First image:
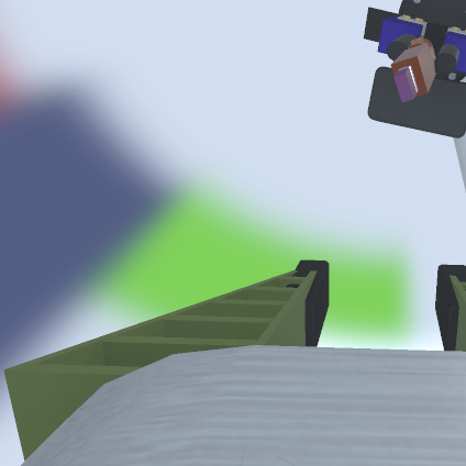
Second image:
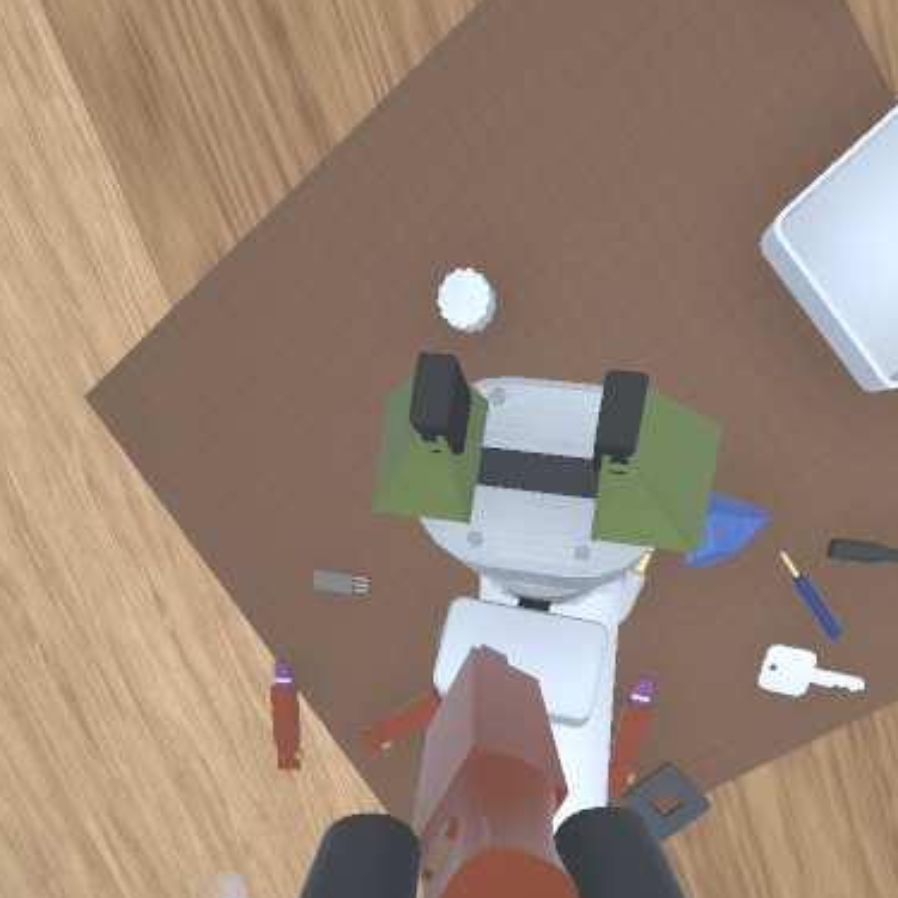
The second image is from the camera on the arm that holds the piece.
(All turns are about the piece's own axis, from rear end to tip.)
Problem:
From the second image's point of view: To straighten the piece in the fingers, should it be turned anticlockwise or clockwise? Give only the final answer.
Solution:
Anticlockwise
